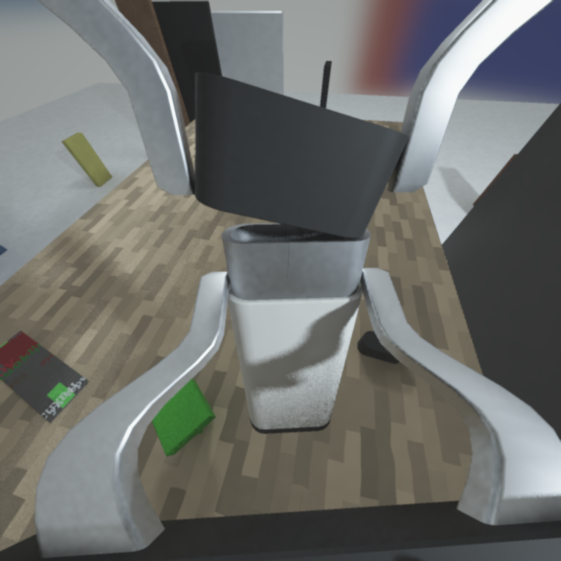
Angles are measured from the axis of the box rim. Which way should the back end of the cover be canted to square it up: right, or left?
It should be canted left.
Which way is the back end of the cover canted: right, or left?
It's canted right.
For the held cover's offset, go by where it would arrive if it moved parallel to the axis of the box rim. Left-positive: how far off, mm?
3.3 mm
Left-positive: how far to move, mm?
-3.3 mm
